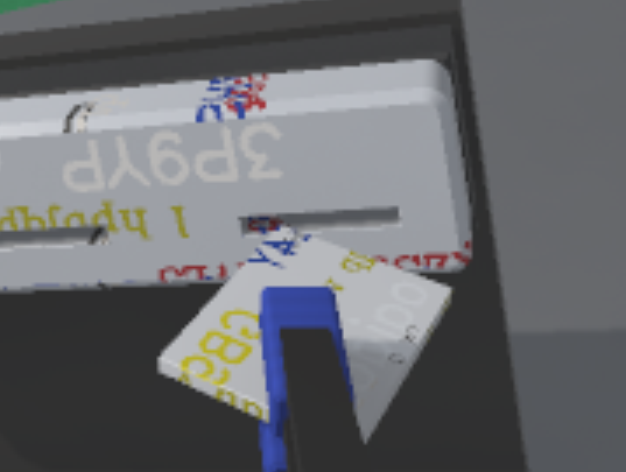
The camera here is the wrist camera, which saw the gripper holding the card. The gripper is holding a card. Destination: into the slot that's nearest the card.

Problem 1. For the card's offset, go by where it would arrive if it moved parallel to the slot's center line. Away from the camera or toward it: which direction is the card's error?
Toward the camera.
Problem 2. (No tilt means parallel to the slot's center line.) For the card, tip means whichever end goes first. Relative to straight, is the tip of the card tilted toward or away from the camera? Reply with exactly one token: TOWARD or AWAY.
TOWARD
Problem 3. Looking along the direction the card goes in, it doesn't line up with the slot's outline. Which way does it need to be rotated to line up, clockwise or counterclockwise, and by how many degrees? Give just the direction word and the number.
counterclockwise 15
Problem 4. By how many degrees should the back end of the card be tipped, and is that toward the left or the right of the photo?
17°, toward the right.
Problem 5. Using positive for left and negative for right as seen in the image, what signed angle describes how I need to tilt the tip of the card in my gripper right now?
17°
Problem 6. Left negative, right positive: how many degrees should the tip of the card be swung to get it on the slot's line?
-17°
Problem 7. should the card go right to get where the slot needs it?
no
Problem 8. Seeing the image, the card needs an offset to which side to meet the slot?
The left
